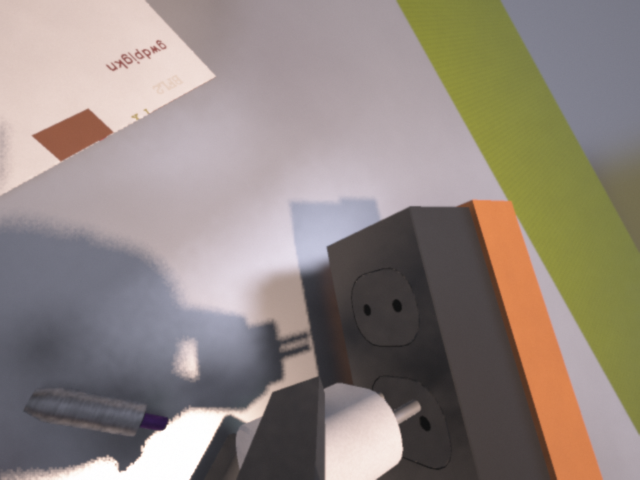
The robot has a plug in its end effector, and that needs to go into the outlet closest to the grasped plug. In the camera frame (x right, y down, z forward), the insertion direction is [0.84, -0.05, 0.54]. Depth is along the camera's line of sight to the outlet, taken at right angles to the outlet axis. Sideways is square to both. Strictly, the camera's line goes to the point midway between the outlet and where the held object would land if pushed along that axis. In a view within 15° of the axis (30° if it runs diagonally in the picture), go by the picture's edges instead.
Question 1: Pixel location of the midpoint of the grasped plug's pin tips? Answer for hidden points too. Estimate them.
x=397, y=400
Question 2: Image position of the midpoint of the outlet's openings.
x=406, y=418
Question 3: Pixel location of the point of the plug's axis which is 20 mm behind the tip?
x=360, y=421
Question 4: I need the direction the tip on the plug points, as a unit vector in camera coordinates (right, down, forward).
[0.81, -0.08, 0.57]
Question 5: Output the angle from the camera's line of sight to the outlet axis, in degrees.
51
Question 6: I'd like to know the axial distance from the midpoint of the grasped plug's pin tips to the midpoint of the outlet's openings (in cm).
0.2
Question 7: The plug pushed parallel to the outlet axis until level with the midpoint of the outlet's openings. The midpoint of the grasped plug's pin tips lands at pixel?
x=401, y=399
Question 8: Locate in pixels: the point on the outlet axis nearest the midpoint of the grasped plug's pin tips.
x=402, y=420
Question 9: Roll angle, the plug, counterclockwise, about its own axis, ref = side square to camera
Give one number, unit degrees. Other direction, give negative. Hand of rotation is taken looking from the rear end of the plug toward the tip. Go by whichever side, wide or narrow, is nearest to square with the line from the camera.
-26
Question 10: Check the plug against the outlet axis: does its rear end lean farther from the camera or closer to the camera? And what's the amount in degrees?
0°
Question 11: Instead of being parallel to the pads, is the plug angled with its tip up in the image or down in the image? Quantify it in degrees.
8° down
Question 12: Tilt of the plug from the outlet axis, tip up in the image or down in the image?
up
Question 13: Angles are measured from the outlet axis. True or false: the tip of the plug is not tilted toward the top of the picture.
False
